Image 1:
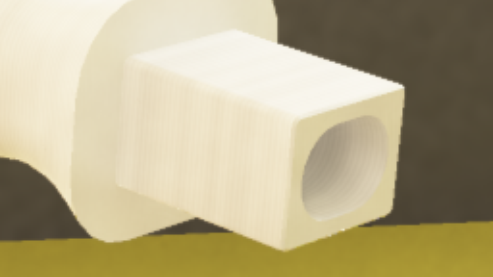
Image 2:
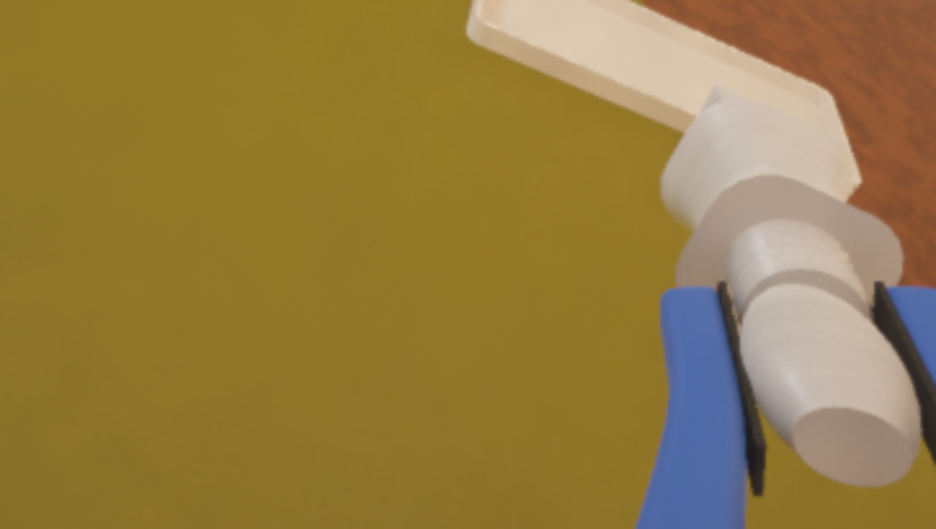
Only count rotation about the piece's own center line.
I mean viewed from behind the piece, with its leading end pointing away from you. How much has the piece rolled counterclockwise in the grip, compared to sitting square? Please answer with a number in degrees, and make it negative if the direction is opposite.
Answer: -27
